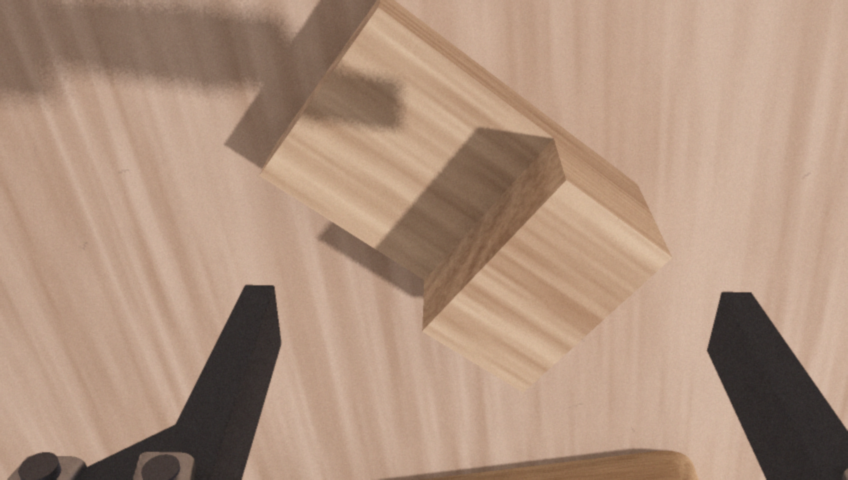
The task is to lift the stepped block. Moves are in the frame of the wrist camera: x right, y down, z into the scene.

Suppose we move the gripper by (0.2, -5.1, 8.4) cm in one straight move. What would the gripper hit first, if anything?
The stepped block

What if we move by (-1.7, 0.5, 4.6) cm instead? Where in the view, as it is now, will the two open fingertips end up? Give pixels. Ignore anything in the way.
(242, 316) and (566, 321)

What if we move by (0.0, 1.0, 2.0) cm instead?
(296, 352) and (676, 359)
